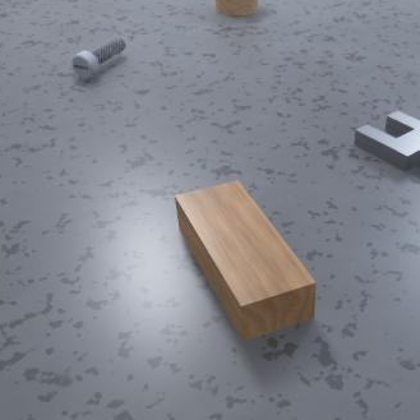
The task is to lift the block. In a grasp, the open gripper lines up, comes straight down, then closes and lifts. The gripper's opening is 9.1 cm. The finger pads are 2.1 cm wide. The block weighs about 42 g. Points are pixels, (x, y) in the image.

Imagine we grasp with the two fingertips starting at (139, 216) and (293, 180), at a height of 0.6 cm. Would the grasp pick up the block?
No.
